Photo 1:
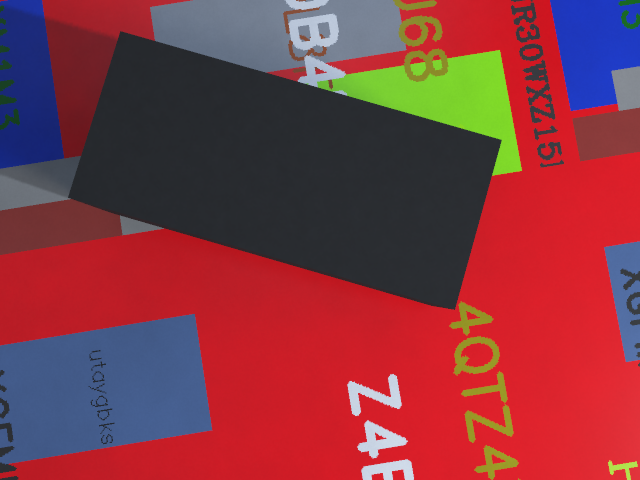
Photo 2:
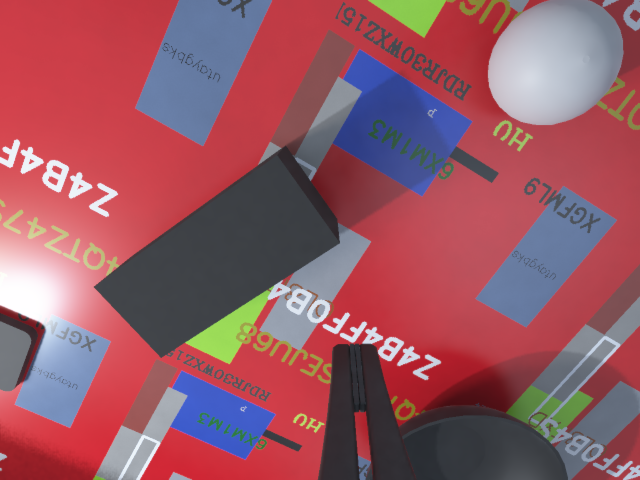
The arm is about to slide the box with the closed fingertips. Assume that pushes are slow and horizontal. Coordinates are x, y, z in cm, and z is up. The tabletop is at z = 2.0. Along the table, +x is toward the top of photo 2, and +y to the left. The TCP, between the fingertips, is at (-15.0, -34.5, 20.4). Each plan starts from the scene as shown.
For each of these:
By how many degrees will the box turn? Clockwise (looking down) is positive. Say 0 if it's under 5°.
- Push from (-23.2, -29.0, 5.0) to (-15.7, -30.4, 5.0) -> -16
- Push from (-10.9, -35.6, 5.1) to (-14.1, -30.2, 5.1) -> 0
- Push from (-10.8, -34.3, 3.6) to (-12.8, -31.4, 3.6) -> 0
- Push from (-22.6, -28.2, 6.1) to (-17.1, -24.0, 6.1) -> 28
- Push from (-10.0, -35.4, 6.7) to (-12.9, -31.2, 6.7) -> 0
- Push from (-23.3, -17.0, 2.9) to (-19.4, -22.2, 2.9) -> 0
